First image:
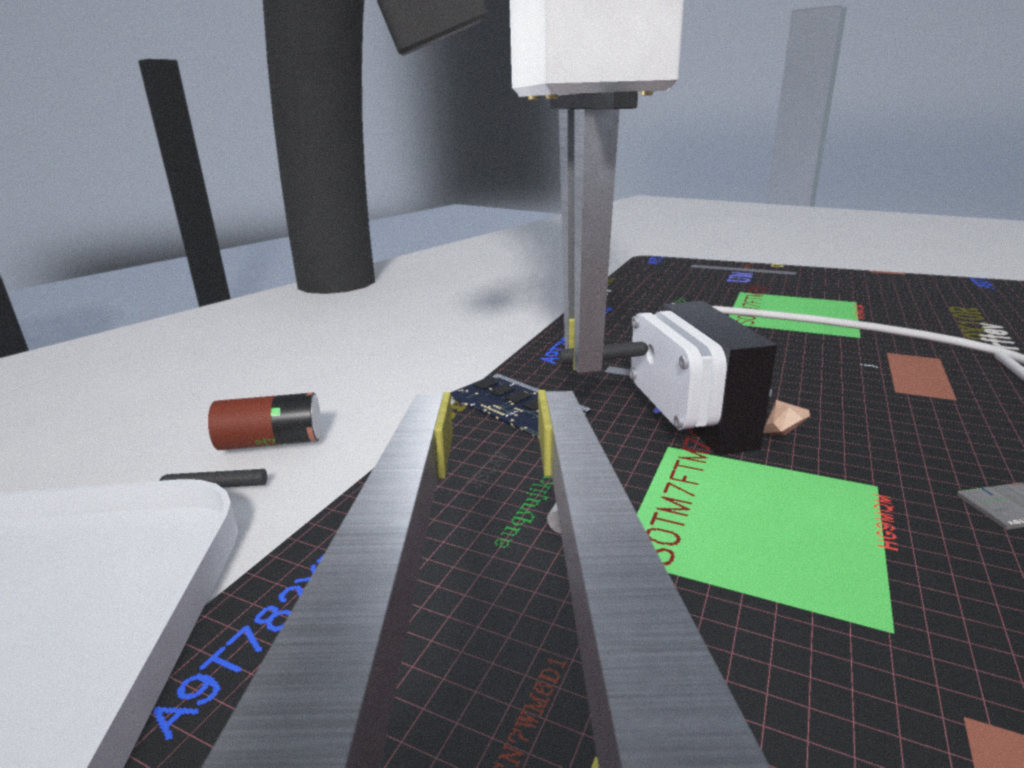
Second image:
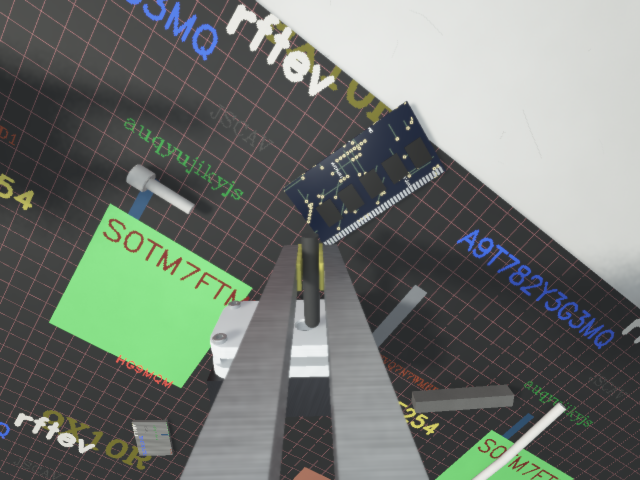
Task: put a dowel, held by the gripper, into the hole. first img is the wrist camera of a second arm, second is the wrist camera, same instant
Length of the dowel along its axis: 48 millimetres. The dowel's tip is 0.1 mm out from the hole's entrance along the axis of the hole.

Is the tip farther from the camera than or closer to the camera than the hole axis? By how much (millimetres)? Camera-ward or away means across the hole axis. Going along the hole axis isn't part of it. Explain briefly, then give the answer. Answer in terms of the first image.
The first image: tip at (647, 348), hole at (650, 354)
The second image: tip at (312, 326), hole at (305, 324)
Let g be the gap along the axis, d the offset away from the first image's camera, and s the offset downward in the first image
s ≈ -3.3 mm
In the first image it looks 1.2 mm out along the axis: 0.93 g + 0.38 d = 1.2
In the second image it looks 3.7 mm across the axis (right is positive): 0.94 d - 0.35 s = 3.7
Solving: g = 0.2 mm, d = 2.7 mm
Answer: 2.7 mm farther
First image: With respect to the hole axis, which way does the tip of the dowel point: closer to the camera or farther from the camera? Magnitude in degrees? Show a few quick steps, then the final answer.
If it were straight, the dowel would be seen about 68° from end-on
It's seen about 68° from end-on
Its rear end leans 68 - 68 = 0°
Answer: 0 deg
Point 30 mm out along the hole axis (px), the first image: (595, 359)
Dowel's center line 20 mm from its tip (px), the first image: (611, 351)
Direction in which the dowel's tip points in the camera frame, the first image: [0.98, -0.11, 0.16]
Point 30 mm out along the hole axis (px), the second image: (303, 270)
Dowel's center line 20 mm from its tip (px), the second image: (311, 290)
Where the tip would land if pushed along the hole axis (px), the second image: (312, 326)
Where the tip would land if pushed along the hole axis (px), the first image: (647, 348)
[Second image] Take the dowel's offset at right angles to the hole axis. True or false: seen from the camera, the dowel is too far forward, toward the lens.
True
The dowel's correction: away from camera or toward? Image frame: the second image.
Away from the camera.
